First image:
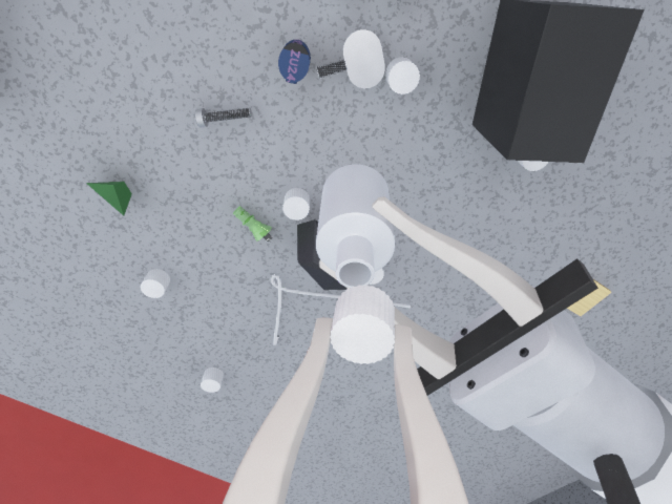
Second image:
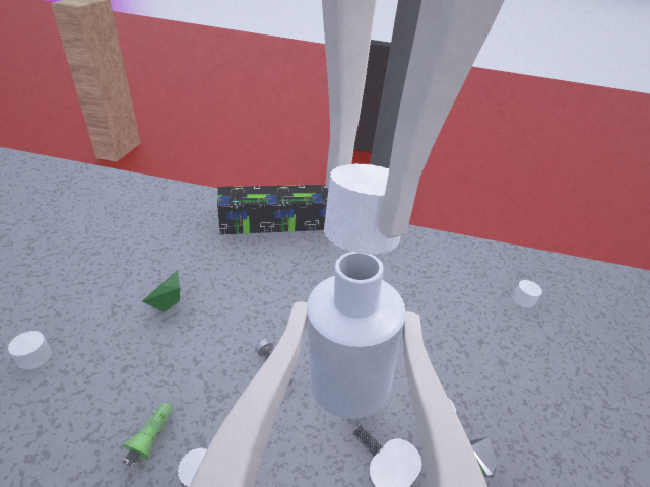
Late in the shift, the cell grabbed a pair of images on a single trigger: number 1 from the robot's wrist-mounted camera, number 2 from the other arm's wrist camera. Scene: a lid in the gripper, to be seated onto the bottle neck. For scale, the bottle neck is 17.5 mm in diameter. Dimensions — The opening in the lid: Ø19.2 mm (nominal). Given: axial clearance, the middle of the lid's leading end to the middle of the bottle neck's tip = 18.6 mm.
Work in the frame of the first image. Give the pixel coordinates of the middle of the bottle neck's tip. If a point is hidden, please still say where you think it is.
x=355, y=274
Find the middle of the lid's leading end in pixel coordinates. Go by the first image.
x=364, y=309
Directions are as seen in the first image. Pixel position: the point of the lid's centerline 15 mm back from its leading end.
x=362, y=332
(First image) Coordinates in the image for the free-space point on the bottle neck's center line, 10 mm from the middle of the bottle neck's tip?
x=354, y=289
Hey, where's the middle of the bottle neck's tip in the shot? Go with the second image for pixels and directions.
x=359, y=266
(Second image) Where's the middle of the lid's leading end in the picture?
x=361, y=233
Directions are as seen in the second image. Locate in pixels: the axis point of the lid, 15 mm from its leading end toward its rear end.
x=369, y=190
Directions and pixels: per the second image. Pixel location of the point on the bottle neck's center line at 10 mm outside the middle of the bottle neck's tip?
x=360, y=244
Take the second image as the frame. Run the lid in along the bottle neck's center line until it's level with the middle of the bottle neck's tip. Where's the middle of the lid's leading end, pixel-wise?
x=358, y=276
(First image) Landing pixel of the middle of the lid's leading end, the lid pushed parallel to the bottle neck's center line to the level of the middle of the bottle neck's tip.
x=364, y=280
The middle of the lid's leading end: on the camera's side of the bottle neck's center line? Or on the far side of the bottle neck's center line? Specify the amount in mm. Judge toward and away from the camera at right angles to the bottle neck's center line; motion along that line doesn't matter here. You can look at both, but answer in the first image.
far side, 3 mm
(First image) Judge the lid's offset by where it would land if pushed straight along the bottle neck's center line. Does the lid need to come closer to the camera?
Yes.
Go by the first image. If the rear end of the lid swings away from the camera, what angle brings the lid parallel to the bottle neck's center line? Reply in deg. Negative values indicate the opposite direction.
8.8
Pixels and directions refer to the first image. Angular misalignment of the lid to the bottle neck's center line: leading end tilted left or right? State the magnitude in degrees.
right, 3.8°
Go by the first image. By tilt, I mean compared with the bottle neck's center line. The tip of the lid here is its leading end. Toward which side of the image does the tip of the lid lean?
Right
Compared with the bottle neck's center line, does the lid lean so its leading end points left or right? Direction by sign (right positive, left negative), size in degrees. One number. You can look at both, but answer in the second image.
-4.4
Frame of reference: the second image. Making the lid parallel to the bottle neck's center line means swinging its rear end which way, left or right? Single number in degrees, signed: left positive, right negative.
4.4
